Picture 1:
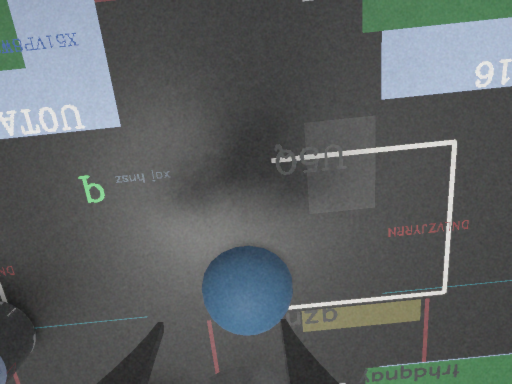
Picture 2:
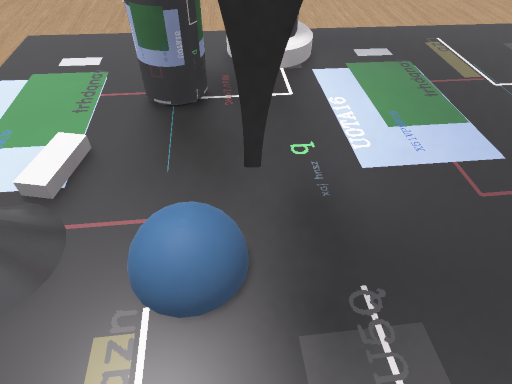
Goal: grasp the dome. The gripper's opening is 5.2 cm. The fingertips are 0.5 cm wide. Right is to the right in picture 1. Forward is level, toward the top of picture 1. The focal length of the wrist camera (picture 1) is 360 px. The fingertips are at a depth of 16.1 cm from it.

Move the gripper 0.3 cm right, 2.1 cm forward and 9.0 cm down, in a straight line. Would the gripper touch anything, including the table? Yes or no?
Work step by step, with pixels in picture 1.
Path of the gripper's tip: [222, 324] to [234, 210]
Height above the table: 7.9 cm to -1.1 cm
After 8.2 cm, a finger hits the table at [274, 215].
Answer: Yes

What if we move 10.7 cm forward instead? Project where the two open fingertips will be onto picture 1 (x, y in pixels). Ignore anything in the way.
[140, 72] and [286, 70]

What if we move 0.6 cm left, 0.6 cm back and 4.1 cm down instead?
[170, 287] and [263, 285]

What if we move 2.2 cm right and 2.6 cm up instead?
[208, 369] and [345, 365]

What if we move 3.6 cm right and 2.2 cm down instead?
[244, 296] and [347, 293]

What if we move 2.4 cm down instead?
[174, 294] and [276, 292]
